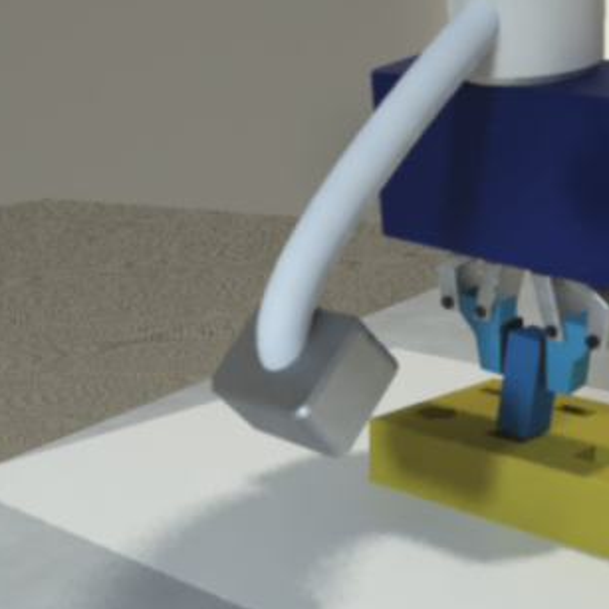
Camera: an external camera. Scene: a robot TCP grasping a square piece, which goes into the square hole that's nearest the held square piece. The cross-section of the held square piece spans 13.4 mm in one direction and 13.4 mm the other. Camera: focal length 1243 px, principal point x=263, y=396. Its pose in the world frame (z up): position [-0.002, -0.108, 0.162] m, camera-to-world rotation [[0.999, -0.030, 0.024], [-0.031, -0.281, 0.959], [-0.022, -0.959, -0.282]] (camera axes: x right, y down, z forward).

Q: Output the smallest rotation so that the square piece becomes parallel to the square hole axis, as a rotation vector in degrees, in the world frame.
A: [-6, -4, 0]

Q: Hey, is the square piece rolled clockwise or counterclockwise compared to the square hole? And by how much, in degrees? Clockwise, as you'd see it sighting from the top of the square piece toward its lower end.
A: clockwise, 1 degree

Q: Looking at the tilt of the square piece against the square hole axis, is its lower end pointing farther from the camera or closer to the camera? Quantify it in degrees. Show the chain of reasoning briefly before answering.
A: If it were straight, the square piece would be seen about 72° from end-on
It's seen about 68° from end-on
Its top leans 72 - 68 = 4° closer to the camera, so its lower end points farther from the camera
=> farther, 4 degrees

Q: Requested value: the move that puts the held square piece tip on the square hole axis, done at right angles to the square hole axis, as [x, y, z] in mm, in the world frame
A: [-3.1, -2.1, 0.0]

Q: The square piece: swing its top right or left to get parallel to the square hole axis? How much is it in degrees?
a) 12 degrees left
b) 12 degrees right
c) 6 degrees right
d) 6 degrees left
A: d

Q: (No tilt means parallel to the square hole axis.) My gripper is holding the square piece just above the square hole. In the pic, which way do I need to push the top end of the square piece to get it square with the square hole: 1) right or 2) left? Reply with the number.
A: 2

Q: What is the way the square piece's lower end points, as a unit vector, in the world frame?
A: [-0.08, 0.10, -0.99]

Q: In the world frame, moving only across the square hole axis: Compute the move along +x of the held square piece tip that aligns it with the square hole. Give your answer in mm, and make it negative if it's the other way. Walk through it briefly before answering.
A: Move right ≈ -2.5 mm, along [0.97, -0.23, 0.00]
Move farther from the camera ≈ -2.8 mm, along [0.23, 0.97, 0.00]
x: -2.5 × 0.97 + -2.8 × 0.23 = -3.1 mm
=> -3.1

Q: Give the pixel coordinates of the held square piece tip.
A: x=522, y=428

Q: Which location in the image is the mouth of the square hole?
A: x=515, y=433

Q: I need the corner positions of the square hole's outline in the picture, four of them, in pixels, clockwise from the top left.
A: x=484, y=433, x=510, y=423, x=546, y=432, x=520, y=442

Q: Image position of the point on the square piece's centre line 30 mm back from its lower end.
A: x=534, y=347

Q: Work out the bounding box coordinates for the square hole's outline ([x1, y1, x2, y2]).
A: [484, 423, 546, 442]

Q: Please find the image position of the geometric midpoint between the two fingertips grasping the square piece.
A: x=532, y=376

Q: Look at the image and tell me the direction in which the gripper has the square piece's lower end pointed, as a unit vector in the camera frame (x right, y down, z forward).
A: [-0.06, 0.93, 0.37]

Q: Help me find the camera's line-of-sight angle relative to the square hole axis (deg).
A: 72 degrees

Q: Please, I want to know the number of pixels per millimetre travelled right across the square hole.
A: 2.9

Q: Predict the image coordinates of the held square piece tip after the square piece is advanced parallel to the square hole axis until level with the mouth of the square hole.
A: x=522, y=431
